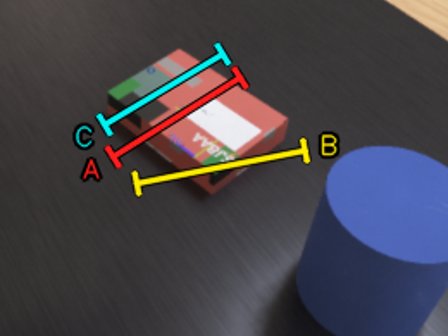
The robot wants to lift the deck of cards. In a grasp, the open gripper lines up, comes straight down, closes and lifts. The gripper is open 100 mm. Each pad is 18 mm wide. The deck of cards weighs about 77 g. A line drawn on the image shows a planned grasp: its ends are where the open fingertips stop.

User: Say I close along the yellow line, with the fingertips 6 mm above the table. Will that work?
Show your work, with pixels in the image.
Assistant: Open fingertips: [136, 183] and [305, 150]
Way in: clear.
The fingers overlap it by 12 mm from their tips.
They meet a corner or a slope.
That's too steep for friction to hold.
Answer: No.
